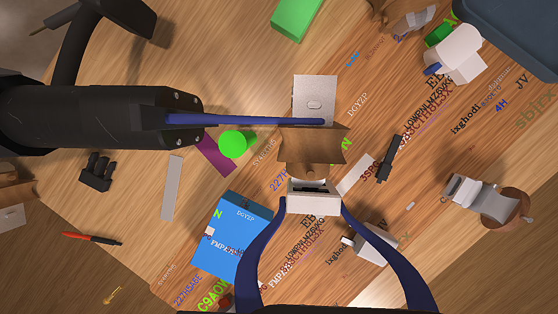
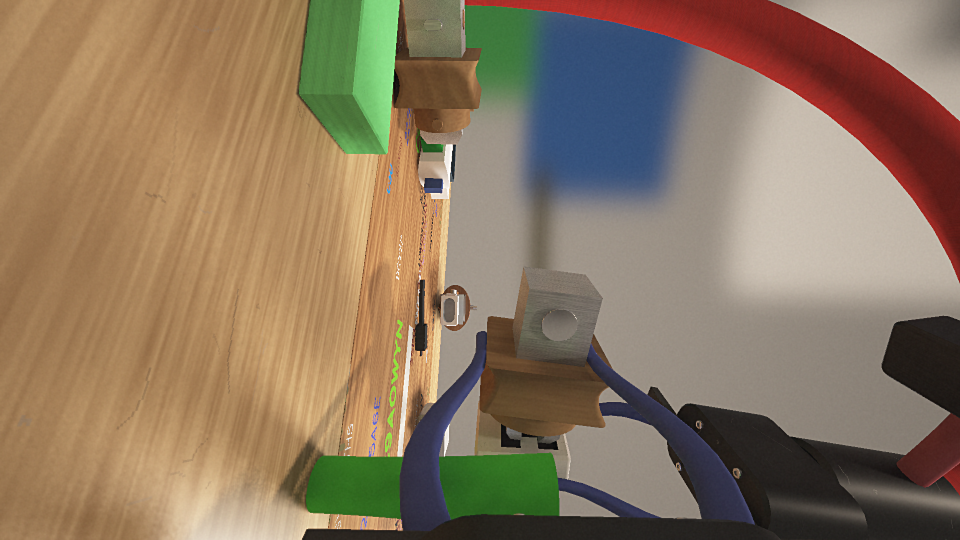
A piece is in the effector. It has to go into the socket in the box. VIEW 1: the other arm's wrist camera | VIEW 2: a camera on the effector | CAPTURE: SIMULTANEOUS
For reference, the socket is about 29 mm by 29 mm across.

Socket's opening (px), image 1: (309, 186)
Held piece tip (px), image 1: (306, 182)
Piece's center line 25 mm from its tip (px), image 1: (308, 154)
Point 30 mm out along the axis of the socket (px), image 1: (312, 151)
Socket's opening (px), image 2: (527, 427)
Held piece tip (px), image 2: (527, 426)
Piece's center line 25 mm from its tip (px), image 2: (536, 388)
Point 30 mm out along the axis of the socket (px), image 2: (530, 380)
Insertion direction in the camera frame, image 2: [-0.02, 0.95, 0.32]
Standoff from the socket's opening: 3.3 mm
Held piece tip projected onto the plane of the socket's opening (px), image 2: (527, 431)
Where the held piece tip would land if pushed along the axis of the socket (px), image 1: (306, 186)

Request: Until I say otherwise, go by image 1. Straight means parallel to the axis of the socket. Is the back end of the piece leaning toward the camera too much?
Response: Yes

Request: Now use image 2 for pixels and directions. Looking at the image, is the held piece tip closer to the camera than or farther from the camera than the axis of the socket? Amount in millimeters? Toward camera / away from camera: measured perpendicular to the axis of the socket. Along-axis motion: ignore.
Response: 3.1 mm closer
